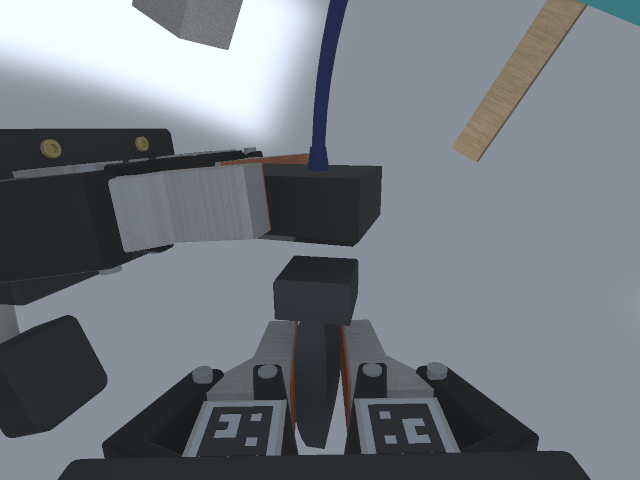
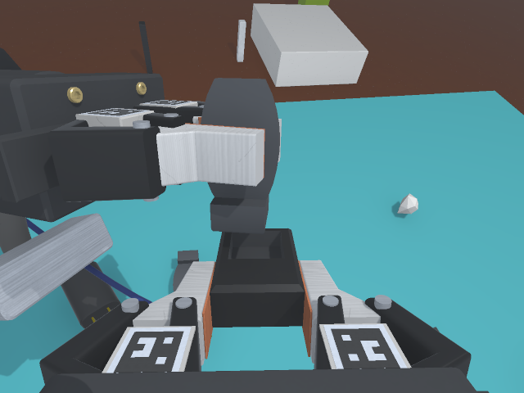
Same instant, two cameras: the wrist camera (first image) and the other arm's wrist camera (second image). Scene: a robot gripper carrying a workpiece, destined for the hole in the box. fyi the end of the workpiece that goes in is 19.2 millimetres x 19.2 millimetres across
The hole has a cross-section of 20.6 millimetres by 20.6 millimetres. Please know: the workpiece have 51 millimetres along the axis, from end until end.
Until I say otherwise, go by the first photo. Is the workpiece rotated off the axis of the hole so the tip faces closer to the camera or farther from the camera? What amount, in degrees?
1° closer
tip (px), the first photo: (318, 268)
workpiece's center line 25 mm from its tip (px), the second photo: (241, 158)
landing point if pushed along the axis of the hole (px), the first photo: (318, 235)
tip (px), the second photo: (241, 221)
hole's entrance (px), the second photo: (256, 243)
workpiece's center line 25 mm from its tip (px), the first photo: (319, 350)
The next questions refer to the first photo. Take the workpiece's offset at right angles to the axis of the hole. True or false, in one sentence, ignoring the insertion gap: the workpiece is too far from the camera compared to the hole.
False, it is not too far from the camera.
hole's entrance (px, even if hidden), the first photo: (318, 229)
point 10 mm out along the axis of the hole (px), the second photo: (256, 220)
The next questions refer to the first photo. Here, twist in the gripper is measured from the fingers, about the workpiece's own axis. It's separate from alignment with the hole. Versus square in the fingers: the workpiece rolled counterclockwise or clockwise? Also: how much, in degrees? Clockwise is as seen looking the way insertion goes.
12° counterclockwise
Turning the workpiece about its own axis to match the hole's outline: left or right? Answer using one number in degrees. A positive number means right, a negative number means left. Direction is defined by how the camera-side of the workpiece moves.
-7
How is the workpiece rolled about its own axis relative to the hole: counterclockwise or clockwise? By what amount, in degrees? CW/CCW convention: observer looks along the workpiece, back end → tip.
7° clockwise
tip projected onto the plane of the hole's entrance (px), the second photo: (242, 241)
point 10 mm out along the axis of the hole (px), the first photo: (319, 264)
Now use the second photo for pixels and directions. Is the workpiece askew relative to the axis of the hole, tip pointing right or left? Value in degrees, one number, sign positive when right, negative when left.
-1
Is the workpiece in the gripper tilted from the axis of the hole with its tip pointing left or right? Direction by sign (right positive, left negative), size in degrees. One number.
-1
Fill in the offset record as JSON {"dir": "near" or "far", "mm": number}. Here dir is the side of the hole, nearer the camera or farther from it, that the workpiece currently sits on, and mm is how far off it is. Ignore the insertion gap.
{"dir": "far", "mm": 1.9}
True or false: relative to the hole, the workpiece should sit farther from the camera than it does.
False
